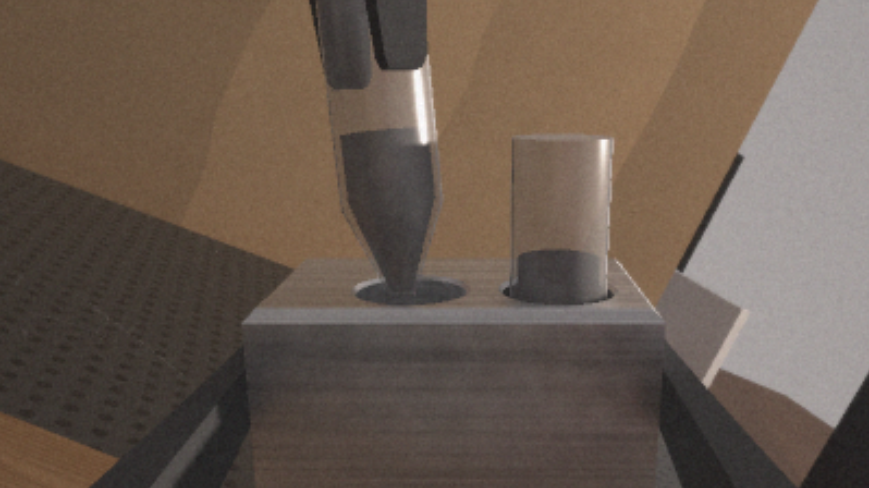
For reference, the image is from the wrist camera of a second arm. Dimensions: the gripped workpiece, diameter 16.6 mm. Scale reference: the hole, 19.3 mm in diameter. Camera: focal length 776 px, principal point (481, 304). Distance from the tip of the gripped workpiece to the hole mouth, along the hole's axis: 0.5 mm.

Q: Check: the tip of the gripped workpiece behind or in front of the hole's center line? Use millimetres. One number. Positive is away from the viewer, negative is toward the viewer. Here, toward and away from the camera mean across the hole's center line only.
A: -6

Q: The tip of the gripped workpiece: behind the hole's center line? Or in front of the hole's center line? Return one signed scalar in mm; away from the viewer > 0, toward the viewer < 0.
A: -6

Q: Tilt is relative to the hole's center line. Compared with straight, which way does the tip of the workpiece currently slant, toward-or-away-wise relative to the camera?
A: Toward the camera

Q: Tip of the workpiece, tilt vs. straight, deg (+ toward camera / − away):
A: 7°

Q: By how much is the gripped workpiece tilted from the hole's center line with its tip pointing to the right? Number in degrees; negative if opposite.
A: 5
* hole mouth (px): (411, 288)
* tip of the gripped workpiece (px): (402, 295)
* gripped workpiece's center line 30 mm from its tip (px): (381, 110)
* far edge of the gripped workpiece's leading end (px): (402, 294)
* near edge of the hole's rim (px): (412, 303)
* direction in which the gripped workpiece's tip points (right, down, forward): [0.09, 0.98, 0.16]
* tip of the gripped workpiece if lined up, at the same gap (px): (411, 286)
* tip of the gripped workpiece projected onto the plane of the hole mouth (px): (402, 298)
